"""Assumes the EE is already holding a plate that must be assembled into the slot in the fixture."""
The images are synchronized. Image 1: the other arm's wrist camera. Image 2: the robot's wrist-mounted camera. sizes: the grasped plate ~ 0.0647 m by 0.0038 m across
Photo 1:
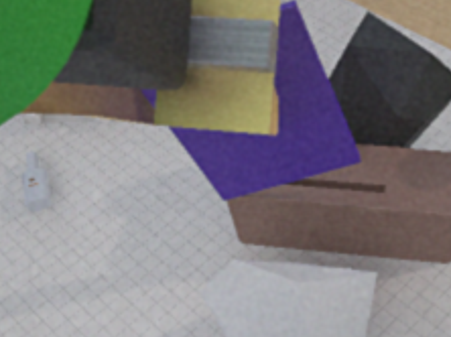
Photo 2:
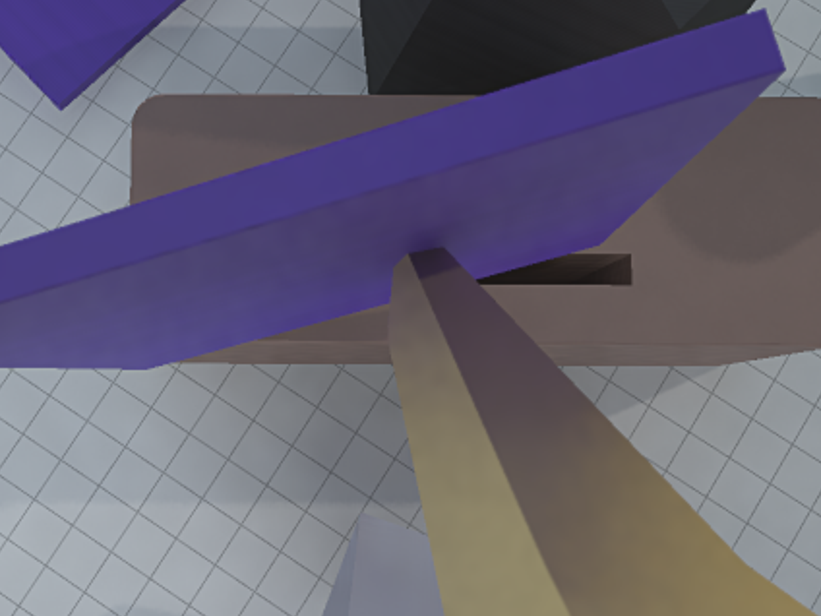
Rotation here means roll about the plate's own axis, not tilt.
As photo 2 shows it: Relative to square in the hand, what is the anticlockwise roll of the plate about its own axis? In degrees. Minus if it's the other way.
+15
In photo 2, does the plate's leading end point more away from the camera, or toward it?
away
